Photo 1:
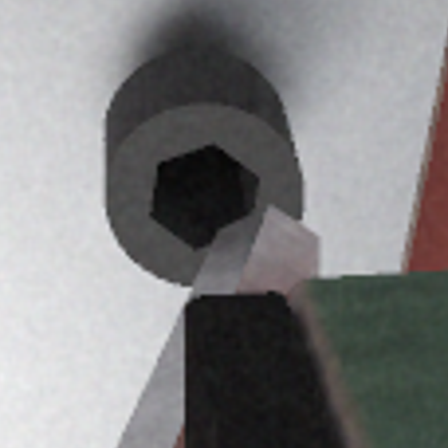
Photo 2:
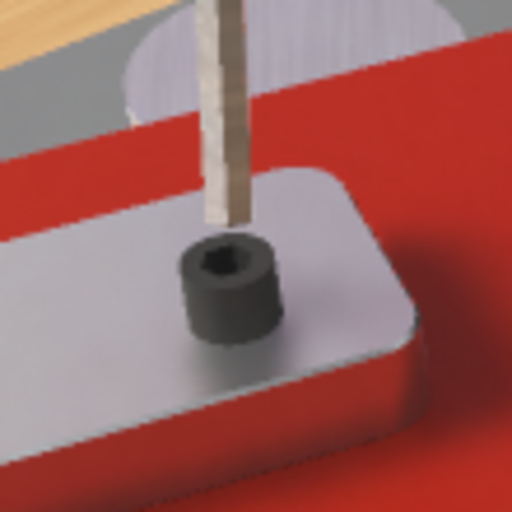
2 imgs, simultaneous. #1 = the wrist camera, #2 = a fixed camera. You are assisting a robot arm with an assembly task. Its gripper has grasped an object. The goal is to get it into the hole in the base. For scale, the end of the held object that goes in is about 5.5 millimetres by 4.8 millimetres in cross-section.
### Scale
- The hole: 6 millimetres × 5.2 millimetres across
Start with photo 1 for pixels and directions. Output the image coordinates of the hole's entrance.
x=204, y=197

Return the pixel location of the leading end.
x=270, y=260

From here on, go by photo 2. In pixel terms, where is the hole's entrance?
x=226, y=260

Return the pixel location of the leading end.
x=230, y=220

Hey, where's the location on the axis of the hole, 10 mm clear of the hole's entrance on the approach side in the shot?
x=214, y=185

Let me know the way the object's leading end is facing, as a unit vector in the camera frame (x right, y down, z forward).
[-0.03, 0.94, 0.35]

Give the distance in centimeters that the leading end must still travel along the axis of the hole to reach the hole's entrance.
0.69 cm

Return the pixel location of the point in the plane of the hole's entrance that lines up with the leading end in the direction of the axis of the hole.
x=238, y=272

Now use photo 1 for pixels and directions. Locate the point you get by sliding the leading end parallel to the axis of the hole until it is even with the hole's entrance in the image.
x=257, y=195

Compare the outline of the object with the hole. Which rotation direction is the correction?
Clockwise

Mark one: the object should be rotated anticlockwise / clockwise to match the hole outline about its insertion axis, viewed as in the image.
clockwise

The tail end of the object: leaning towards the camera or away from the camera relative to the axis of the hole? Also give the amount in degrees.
Towards, 12°

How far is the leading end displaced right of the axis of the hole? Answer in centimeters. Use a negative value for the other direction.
0.27

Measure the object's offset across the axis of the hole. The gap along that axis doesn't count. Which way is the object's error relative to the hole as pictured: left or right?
Right

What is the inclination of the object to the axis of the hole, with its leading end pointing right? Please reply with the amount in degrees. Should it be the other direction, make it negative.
10

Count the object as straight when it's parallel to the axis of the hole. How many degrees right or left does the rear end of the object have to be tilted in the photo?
10° right.

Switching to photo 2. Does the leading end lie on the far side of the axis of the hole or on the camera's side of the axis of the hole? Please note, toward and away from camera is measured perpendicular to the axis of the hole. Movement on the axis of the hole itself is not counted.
Camera's side

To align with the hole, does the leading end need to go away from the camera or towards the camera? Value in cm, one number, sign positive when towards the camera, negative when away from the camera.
-0.25

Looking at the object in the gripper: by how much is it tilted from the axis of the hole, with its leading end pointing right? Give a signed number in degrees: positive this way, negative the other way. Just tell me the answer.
-6
